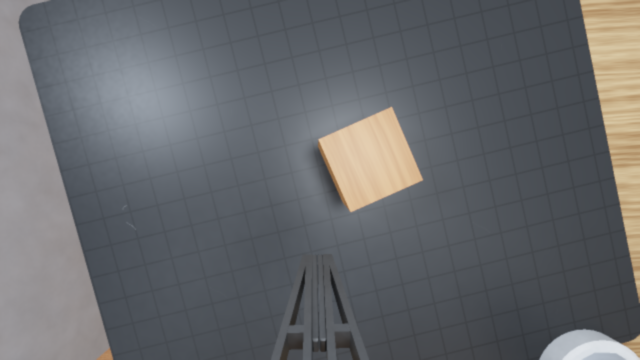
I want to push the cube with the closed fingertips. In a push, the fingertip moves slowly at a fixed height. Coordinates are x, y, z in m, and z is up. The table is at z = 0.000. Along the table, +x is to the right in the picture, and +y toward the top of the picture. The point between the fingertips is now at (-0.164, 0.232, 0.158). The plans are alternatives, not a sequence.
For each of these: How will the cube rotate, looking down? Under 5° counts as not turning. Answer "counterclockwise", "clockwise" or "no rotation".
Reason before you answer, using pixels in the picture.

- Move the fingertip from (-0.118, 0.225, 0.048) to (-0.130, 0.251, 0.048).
Center of mass: (364, 161)
Path: (376, 222) to (361, 187)
Looking along the push, its line passes 0.013 m left of the center of mass.
Pushing on the left turns it clockwise.
Answer: clockwise

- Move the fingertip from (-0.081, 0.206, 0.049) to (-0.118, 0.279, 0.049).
Center of mass: (364, 161)
Path: (424, 246) to (377, 151)
Looking along the push, its line passes 0.009 m right of the center of mass.
Pushing on the right turns it counterclockwise.
Answer: counterclockwise

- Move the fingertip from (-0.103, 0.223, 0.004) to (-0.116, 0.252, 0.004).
Center of mass: (364, 161)
Path: (382, 215) to (368, 183)
Looking along the push, its line passes 0.001 m left of the center of mass.
That leaves almost no lever to turn it.
Answer: no rotation

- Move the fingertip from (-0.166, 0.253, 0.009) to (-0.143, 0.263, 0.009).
Center of mass: (364, 161)
Path: (314, 182) to (340, 171)
The line of the push goes through the center of mass.
That leaves almost no lever to turn it.
Answer: no rotation

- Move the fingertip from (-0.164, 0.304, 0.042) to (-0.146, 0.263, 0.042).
Center of mass: (364, 161)
Path: (315, 118) to (339, 172)
Looking along the push, its line passes 0.023 m right of the center of mass.
Pushing on the right turns it counterclockwise.
Answer: counterclockwise
